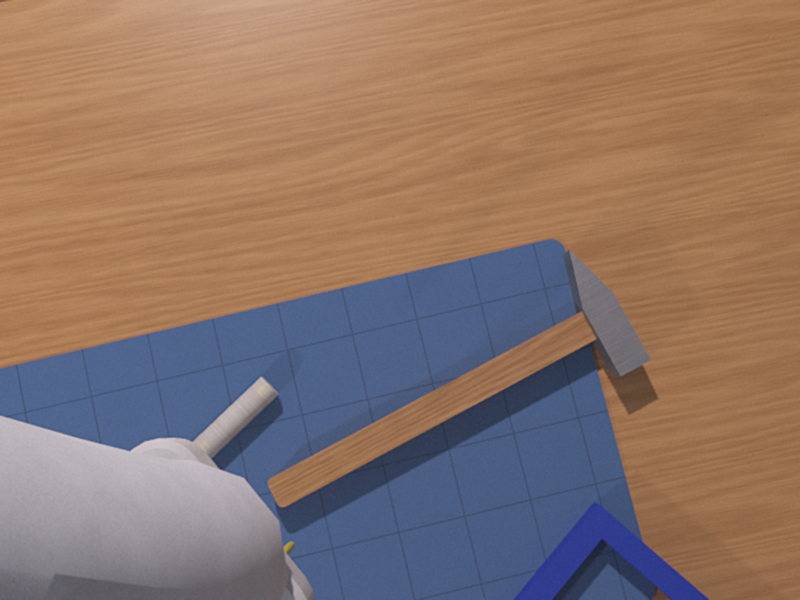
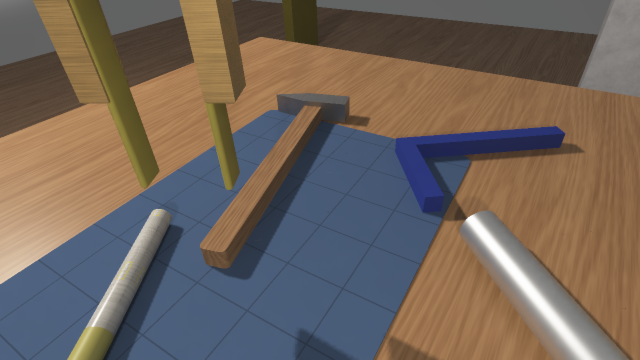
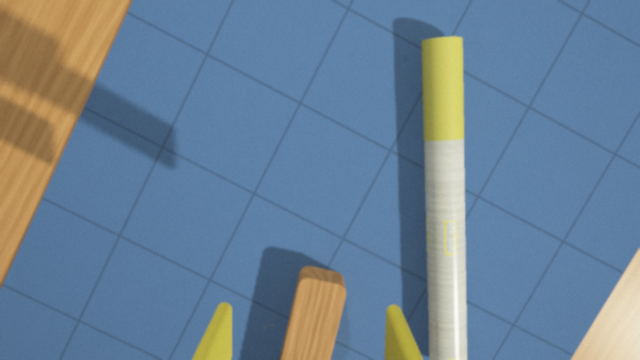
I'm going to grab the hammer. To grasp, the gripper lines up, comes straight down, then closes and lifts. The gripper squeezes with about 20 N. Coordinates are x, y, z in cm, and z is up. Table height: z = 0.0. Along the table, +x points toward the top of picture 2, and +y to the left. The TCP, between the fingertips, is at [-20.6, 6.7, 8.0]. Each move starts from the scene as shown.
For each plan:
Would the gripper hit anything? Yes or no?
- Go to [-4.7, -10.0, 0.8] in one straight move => Yes
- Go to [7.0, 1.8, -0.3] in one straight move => Yes
